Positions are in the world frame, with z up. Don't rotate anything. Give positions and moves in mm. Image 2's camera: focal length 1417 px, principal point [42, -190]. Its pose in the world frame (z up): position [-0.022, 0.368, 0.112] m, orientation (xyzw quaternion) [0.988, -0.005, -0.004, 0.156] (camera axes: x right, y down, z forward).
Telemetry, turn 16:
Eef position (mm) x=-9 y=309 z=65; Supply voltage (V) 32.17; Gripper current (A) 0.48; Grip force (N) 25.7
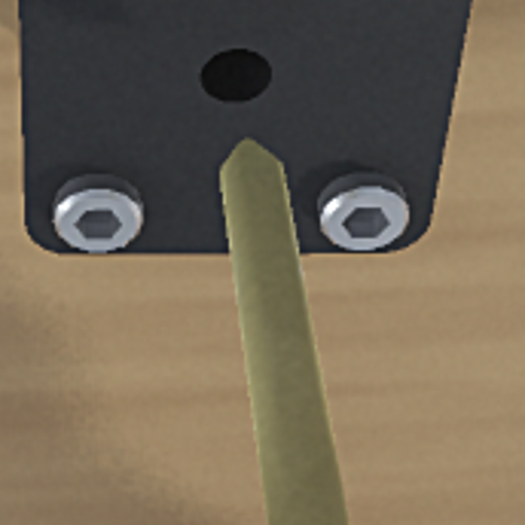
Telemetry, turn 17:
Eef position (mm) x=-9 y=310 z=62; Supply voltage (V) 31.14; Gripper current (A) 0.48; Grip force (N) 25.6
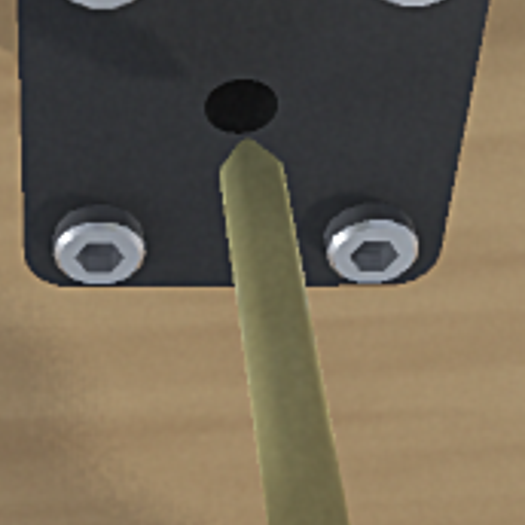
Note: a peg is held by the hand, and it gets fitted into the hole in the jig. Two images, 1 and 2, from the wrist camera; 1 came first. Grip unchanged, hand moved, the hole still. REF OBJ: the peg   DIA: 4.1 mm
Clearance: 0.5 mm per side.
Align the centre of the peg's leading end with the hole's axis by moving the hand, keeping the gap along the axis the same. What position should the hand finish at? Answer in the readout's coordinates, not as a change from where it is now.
x=-9 y=310 z=62
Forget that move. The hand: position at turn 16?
x=-9 y=309 z=65
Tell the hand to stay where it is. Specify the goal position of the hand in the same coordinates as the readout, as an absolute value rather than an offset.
x=-9 y=310 z=62
